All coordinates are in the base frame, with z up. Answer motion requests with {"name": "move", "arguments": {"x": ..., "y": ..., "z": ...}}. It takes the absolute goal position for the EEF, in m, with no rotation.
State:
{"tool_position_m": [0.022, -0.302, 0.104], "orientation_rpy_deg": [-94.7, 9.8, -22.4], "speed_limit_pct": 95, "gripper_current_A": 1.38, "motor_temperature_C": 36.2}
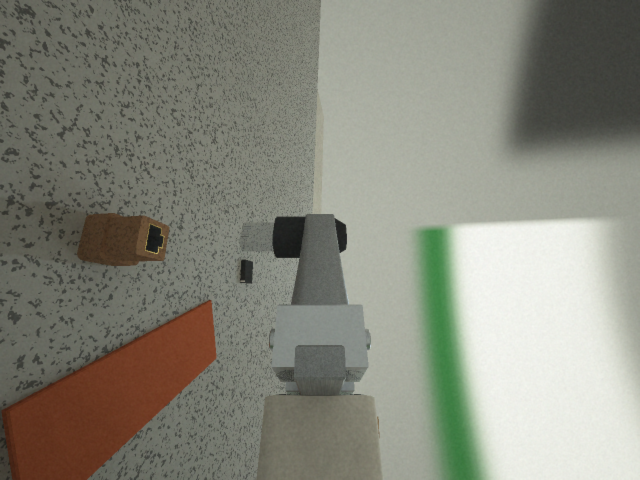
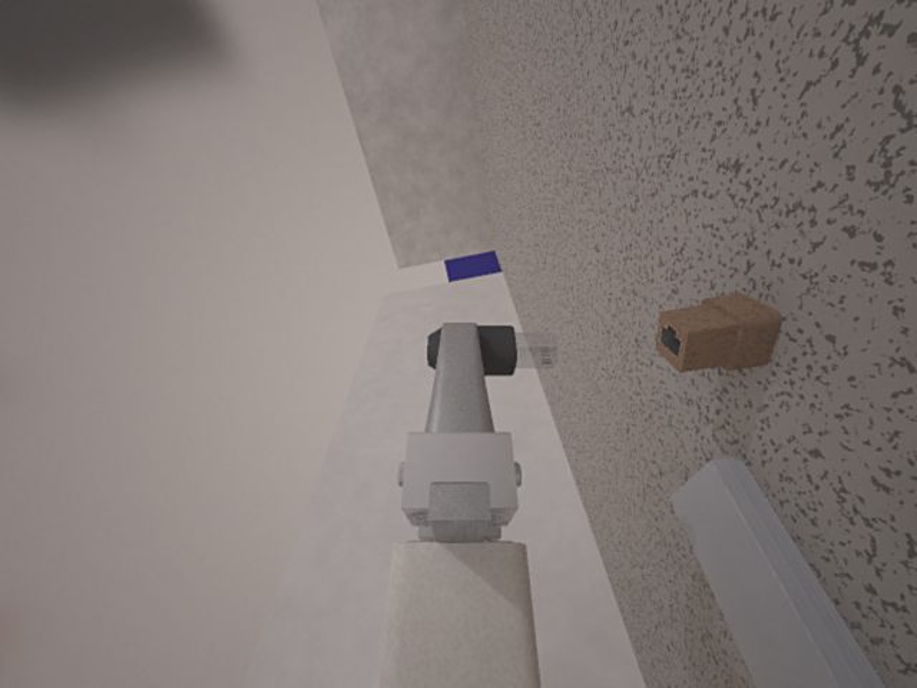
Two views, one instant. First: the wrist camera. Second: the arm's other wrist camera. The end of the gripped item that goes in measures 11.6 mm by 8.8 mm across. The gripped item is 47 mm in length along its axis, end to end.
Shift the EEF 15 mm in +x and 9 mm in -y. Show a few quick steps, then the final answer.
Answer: Now at [0.022, -0.302, 0.104]
Move by [0.015, -0.009, 0.000]
x: 0.022 + 0.015 = 0.037
y: -0.302 - 0.009 = -0.311
z: 0.104 + 0.000 = 0.104
Answer: {"name": "move", "arguments": {"x": 0.037, "y": -0.311, "z": 0.104}}
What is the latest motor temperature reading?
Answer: 36.2 C
